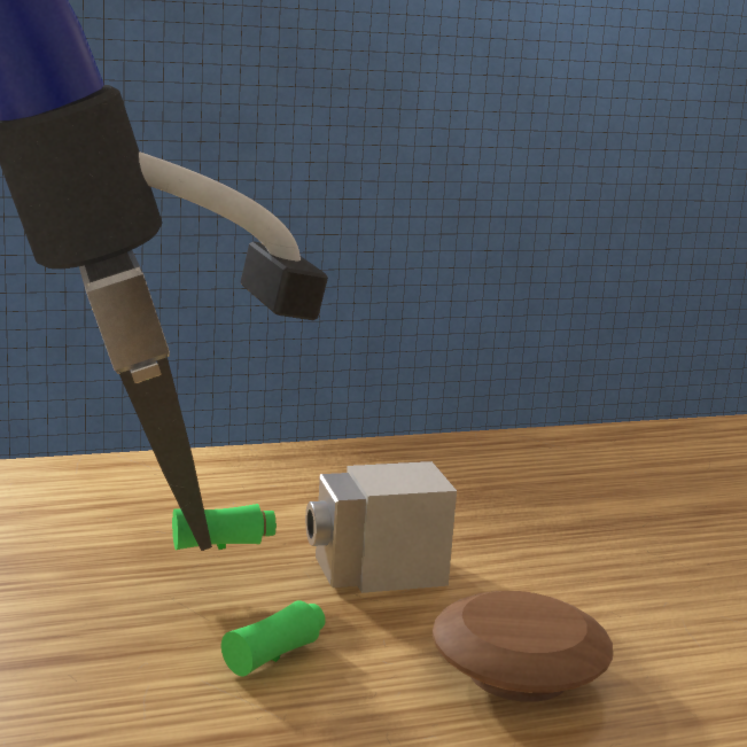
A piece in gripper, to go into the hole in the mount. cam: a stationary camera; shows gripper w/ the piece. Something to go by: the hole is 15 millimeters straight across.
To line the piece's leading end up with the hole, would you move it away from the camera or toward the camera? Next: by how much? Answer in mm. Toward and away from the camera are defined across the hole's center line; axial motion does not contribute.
Unclear from this view: probably between 14 mm toward and 2 mm toward. A closer look or another angle would help.

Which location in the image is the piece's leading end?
[273, 523]

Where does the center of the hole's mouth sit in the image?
[310, 524]

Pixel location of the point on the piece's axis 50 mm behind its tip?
[179, 529]

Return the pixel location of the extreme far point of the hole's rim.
[307, 524]

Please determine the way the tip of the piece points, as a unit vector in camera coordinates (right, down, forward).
[0.96, -0.03, 0.29]

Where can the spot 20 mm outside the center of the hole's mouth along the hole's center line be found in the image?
[273, 526]

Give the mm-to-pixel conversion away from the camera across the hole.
0.4

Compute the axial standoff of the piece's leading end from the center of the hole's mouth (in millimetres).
19 mm

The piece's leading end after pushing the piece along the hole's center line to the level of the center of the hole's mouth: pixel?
[308, 520]

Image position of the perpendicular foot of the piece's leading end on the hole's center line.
[275, 526]
